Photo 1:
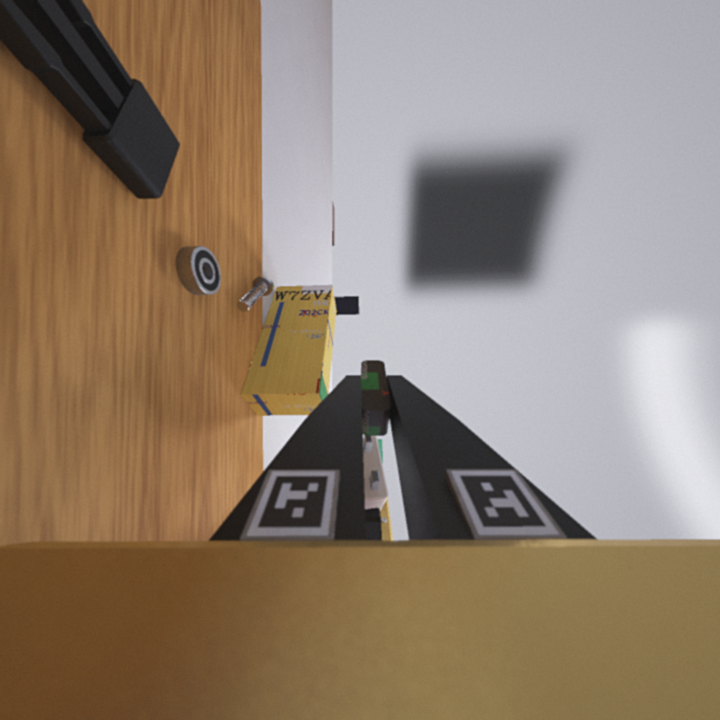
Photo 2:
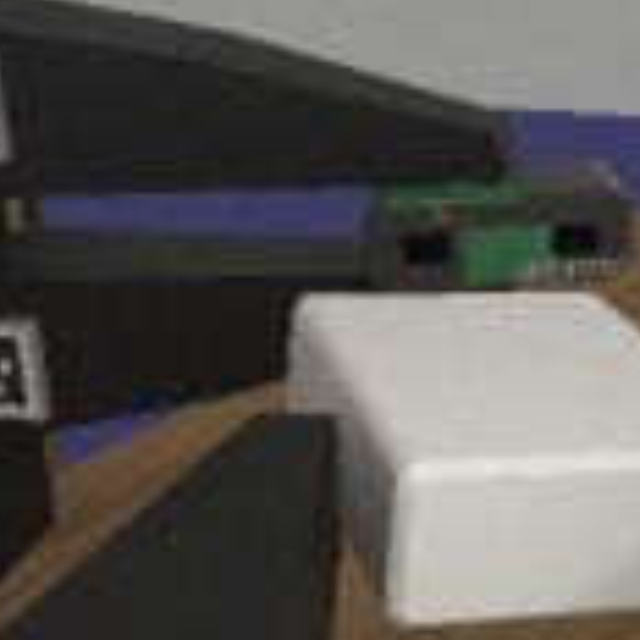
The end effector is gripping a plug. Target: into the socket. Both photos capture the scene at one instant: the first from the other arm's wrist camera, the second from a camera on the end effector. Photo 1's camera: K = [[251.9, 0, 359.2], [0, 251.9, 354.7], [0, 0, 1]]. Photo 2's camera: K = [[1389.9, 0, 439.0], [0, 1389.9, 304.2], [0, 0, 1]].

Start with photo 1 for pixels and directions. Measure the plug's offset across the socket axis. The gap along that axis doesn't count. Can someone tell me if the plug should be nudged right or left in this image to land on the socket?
It should be nudged left.
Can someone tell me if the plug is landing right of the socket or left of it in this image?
It's landing right of it.
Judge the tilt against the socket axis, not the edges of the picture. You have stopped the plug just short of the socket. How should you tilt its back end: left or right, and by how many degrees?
Right, 3°
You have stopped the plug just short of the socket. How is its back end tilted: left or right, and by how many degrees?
Left, 3°
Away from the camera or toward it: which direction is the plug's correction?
Away from the camera.
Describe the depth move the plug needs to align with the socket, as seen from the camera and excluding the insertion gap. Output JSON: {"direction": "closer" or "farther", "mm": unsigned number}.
{"direction": "farther", "mm": 14.5}
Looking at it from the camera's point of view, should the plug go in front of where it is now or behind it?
behind
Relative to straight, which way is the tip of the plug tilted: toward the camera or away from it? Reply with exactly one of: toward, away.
toward
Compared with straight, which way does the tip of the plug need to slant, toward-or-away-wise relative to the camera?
Away from the camera
